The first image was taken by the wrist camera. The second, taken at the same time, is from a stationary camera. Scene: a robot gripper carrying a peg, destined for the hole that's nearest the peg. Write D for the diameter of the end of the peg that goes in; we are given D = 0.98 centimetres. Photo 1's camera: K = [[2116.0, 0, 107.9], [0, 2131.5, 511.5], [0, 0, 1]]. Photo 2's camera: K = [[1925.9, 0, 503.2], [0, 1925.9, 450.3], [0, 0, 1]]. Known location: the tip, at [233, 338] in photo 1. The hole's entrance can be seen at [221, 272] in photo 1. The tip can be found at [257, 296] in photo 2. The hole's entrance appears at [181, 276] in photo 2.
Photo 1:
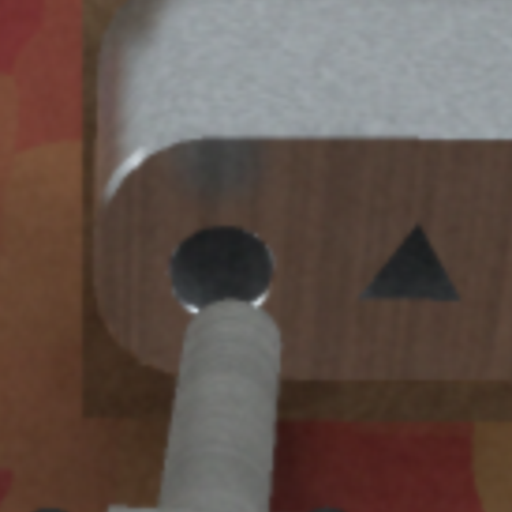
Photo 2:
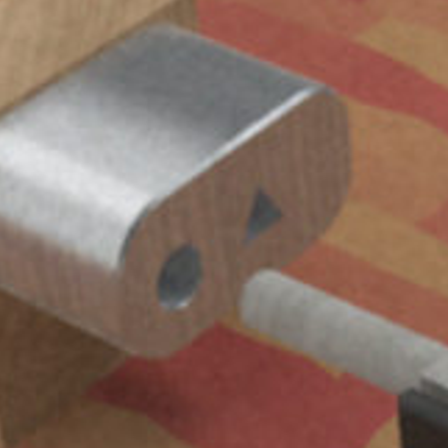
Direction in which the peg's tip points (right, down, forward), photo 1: [0.10, -0.54, 0.83]
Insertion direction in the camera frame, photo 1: [0.01, -0.64, 0.77]
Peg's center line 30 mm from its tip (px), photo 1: [214, 499]
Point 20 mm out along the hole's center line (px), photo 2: [274, 320]
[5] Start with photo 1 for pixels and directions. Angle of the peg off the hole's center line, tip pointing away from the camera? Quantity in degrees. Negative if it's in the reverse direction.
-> 7.1
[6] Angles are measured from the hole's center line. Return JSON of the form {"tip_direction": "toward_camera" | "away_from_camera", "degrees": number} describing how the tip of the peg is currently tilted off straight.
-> {"tip_direction": "away_from_camera", "degrees": 7.1}
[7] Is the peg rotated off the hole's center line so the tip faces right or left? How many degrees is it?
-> Right, 5.0°
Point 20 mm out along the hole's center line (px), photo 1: [228, 383]
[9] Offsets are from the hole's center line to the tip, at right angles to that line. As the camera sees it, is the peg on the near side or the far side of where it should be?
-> the near side
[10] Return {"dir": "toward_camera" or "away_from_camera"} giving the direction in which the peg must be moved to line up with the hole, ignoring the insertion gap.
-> {"dir": "away_from_camera"}
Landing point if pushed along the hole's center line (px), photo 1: [227, 249]
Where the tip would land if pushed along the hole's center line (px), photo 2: [181, 261]
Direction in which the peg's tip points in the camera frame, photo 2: [-0.75, -0.35, 0.55]
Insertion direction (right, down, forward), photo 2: [-0.82, -0.39, 0.42]
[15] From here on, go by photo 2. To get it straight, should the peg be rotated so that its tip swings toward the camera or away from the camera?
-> Toward the camera
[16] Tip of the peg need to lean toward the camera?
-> Yes
